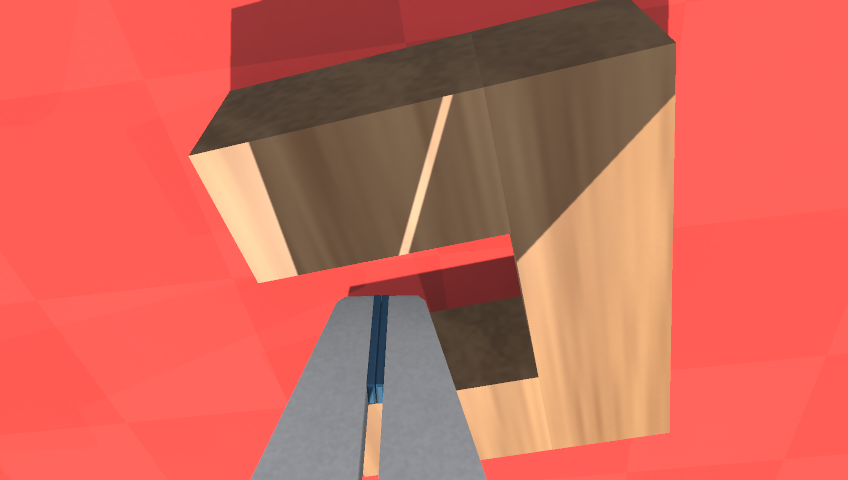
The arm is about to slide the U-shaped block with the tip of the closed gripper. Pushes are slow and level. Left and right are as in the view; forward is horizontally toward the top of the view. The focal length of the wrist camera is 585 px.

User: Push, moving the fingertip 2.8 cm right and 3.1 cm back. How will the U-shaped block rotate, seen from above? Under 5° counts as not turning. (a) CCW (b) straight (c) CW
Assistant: a

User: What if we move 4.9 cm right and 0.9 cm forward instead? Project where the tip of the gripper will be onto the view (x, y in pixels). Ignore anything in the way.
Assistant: (700, 258)
